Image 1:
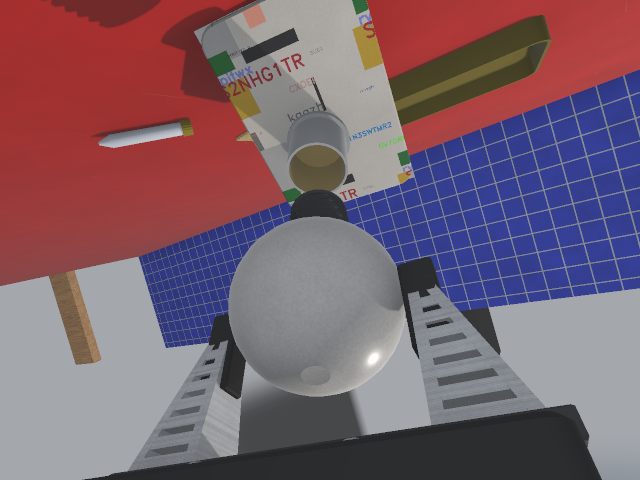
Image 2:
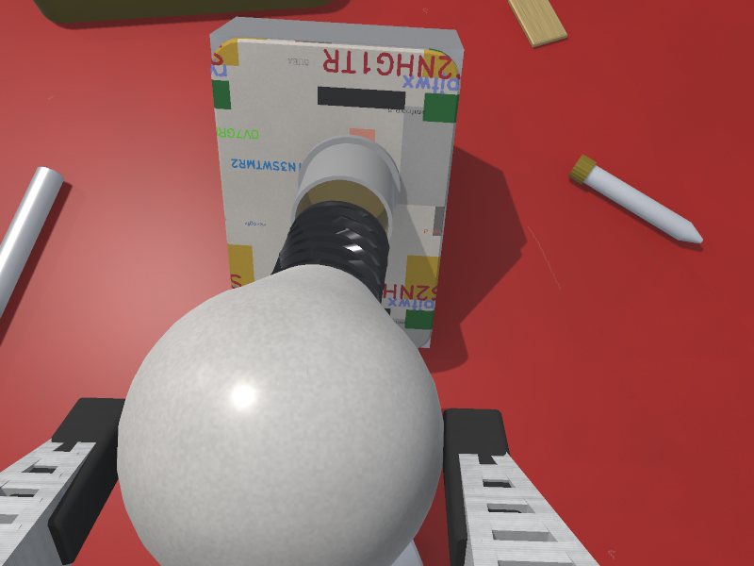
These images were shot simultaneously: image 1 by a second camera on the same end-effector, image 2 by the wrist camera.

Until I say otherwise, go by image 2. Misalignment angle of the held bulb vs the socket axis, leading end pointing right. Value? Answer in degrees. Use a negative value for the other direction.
2
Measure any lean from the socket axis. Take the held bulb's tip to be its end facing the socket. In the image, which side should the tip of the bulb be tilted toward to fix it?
Left
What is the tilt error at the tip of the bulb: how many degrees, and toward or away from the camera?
9° toward the camera
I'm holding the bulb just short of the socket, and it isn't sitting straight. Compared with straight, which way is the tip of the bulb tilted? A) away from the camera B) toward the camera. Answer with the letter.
B
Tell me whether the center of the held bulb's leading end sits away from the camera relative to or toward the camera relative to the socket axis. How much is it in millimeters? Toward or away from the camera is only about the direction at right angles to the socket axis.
Toward, 7.4 mm
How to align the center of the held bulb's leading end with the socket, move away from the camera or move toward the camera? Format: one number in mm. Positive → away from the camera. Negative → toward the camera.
7.4
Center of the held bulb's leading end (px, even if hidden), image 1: (318, 213)
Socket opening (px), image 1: (317, 170)
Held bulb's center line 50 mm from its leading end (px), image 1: (317, 285)
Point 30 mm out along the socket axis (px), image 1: (315, 208)
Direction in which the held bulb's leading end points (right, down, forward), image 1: [0.01, -0.55, 0.83]
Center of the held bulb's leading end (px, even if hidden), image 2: (339, 241)
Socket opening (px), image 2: (341, 223)
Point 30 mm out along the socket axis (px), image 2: (331, 277)
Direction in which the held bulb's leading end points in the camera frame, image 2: [0.10, -0.64, 0.76]
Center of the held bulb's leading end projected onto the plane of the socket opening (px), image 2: (347, 201)
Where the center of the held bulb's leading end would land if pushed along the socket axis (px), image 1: (319, 183)
